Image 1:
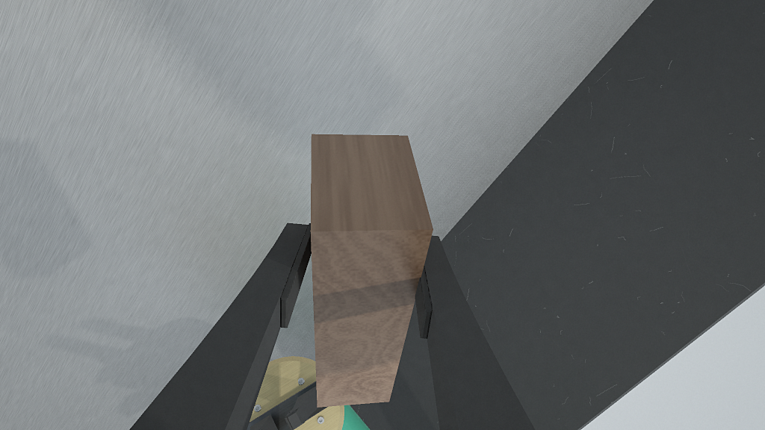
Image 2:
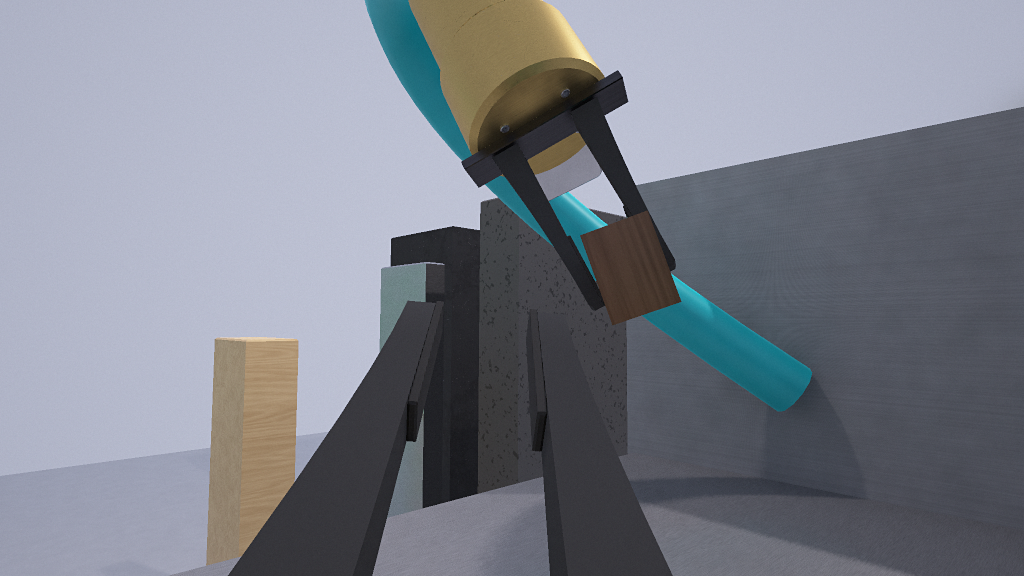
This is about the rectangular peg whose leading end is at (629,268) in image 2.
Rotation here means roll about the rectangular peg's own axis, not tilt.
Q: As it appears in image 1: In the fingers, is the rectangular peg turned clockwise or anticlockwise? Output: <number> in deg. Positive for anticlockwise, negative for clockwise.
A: 8
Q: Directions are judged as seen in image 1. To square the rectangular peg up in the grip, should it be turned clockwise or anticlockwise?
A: Clockwise
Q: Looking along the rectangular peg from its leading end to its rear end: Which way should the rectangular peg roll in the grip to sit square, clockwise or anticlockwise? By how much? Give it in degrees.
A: 8° anticlockwise
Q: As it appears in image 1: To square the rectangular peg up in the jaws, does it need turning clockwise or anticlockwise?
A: Clockwise
